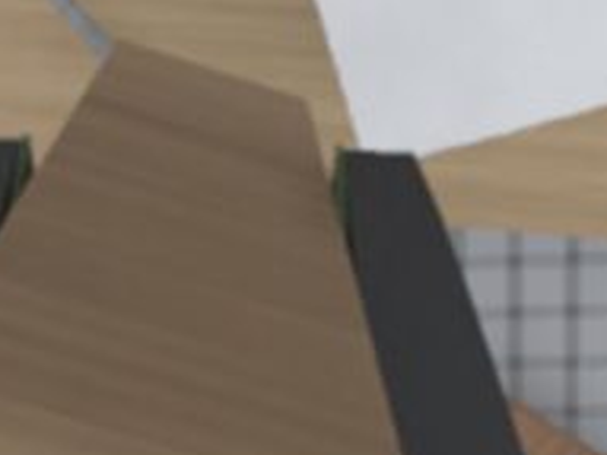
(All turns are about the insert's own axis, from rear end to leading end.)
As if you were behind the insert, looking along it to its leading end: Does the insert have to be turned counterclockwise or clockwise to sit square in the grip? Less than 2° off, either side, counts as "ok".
counterclockwise
